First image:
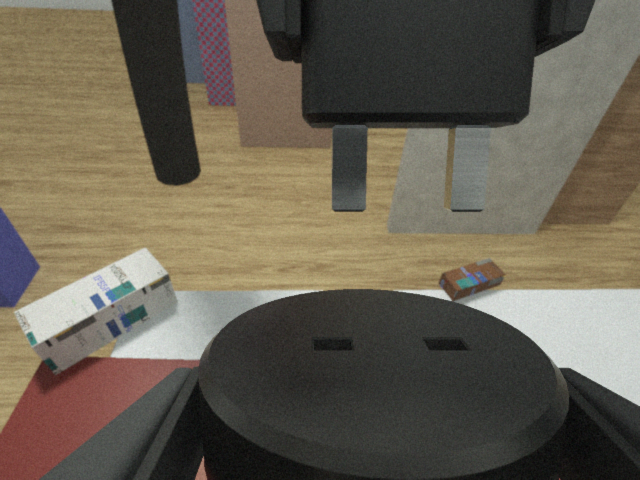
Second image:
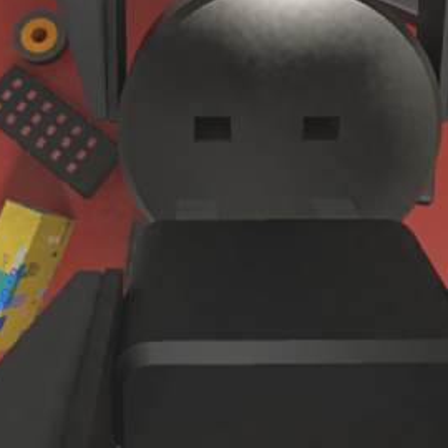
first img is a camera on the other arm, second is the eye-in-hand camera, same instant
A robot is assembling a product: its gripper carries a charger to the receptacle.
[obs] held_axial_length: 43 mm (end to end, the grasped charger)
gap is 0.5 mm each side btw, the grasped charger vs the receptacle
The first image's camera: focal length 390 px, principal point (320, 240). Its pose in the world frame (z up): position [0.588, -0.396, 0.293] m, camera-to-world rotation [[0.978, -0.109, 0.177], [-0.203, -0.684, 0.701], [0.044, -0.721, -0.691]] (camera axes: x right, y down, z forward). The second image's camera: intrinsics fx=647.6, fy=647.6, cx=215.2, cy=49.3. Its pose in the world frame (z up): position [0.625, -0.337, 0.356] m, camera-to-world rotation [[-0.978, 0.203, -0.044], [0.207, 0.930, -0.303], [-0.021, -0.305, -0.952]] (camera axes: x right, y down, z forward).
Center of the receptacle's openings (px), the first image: (389, 343)
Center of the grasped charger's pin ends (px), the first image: (405, 210)
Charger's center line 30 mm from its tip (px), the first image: (413, 41)
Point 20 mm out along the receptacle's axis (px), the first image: (392, 242)
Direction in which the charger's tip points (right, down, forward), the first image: [0.00, 0.98, 0.20]
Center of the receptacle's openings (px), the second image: (267, 129)
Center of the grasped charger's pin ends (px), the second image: (263, 208)
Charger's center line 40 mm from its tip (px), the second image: (299, 394)
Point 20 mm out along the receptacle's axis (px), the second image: (278, 173)
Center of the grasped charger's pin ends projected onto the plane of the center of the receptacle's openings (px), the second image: (252, 146)
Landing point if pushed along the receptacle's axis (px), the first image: (400, 335)
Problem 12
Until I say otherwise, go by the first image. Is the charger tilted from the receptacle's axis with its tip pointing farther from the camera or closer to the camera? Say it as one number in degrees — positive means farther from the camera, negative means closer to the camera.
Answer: 0
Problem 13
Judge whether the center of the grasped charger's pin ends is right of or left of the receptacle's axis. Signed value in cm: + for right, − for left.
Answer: 0.22
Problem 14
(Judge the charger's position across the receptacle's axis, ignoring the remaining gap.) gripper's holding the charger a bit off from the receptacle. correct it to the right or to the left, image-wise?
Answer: to the left
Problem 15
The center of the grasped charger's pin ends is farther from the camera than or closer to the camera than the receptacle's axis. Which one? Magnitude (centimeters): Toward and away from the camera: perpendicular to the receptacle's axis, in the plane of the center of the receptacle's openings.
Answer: Farther, 0.42 cm
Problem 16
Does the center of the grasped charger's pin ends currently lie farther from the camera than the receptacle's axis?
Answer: Yes
